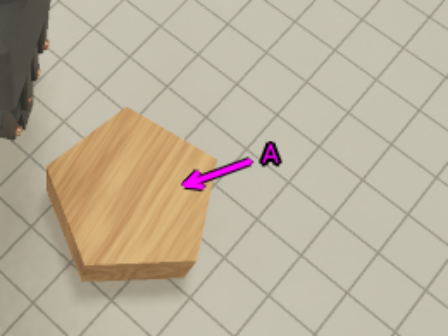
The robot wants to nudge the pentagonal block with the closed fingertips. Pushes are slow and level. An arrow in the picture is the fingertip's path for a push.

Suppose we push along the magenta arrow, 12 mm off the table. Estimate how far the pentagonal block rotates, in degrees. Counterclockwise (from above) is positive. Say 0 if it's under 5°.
0
